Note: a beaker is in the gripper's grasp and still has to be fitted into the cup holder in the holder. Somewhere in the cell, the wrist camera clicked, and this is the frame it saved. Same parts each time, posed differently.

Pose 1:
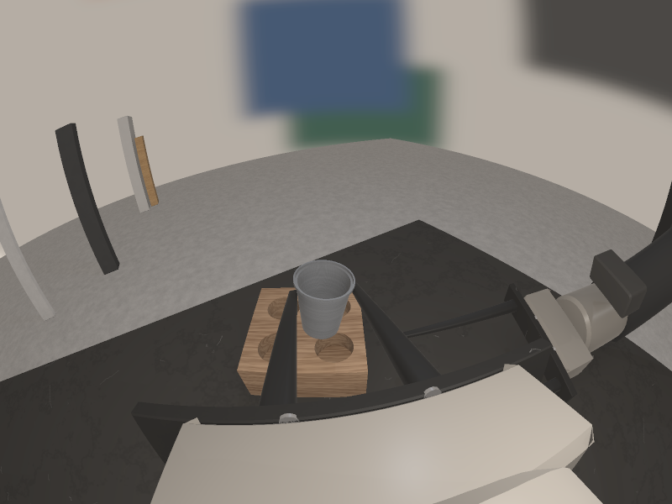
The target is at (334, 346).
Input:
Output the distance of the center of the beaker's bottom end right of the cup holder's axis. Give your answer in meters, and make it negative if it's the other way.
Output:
-0.0083
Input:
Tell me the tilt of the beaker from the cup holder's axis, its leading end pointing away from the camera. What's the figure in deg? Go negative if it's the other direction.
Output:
3
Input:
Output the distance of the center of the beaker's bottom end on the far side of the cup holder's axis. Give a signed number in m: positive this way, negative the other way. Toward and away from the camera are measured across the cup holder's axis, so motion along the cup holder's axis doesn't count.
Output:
0.0046
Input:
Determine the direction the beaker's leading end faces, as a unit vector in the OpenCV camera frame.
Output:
[-0.09, 0.82, 0.56]

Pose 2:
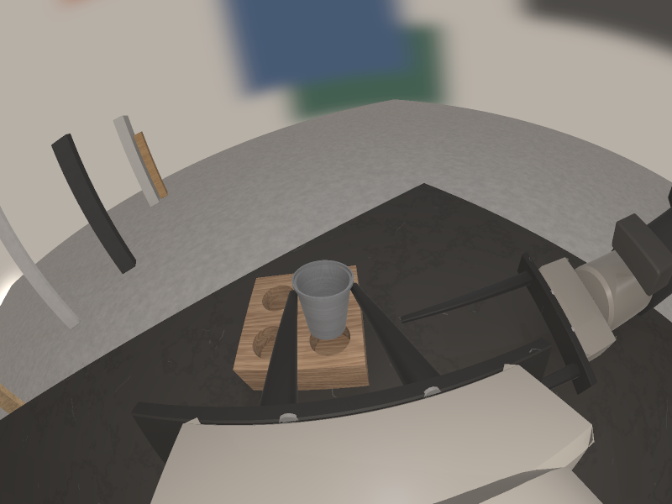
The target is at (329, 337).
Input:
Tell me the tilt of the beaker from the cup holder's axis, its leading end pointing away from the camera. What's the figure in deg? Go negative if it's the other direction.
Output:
-5
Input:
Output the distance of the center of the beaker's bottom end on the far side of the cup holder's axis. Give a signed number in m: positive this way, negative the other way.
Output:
0.0065
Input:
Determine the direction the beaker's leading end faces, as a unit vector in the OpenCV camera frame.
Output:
[0.04, 0.85, 0.53]

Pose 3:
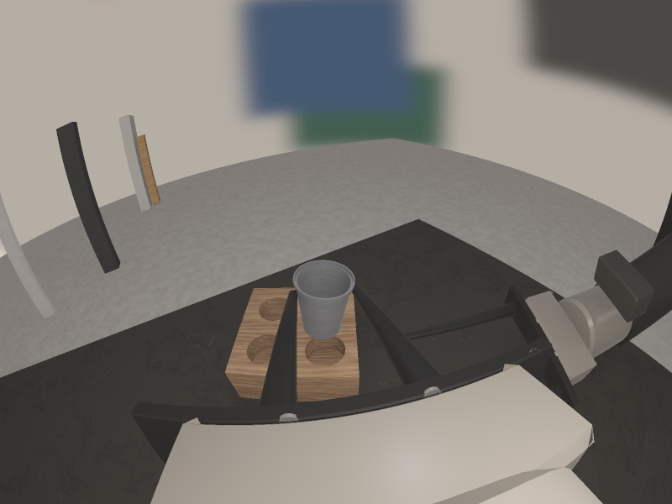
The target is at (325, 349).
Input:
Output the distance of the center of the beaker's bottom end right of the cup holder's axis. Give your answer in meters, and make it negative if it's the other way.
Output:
-0.0003
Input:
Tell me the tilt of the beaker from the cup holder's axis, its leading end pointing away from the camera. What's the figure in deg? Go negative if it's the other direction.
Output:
2
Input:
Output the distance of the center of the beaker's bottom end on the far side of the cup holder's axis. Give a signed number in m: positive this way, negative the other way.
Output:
0.0100
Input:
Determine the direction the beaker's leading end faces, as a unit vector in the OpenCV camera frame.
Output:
[-0.07, 0.83, 0.55]

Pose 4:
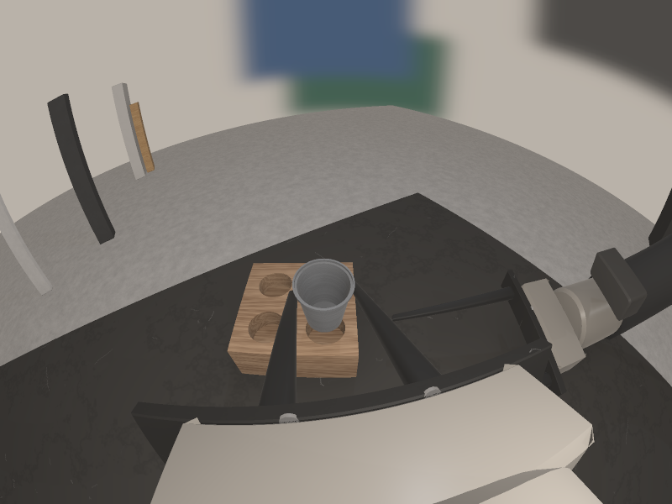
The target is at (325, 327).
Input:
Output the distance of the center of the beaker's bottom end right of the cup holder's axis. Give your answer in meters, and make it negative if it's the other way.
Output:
0.0000
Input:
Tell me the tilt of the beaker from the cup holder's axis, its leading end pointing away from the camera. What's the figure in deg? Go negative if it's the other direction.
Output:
9
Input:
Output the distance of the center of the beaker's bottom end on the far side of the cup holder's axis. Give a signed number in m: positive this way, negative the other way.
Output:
0.0053
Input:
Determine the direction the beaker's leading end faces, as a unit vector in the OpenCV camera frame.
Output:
[-0.02, 0.66, 0.75]

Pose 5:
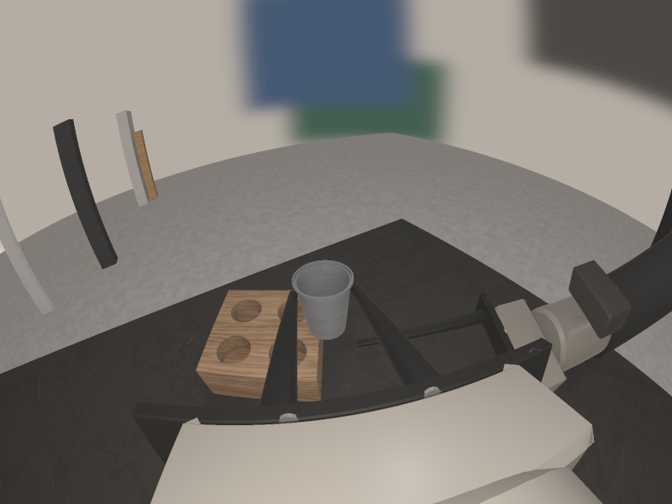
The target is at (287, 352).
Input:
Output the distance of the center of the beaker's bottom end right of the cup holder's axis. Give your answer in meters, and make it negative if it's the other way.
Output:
0.0328
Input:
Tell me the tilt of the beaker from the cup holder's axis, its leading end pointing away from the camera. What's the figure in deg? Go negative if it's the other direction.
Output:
-1
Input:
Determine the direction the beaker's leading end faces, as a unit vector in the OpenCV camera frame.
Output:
[0.04, 0.85, 0.53]

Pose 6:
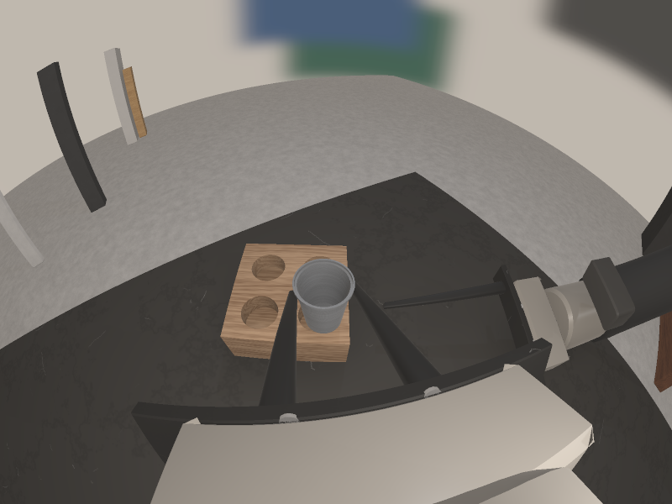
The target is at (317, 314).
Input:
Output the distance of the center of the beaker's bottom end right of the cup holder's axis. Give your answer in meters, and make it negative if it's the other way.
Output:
0.0043
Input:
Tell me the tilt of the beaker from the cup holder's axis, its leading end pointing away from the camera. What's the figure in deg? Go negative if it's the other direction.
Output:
0
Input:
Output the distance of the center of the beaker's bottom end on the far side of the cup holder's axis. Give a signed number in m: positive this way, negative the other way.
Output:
-0.0046
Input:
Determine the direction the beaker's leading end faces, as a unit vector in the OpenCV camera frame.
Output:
[-0.04, 0.69, 0.73]
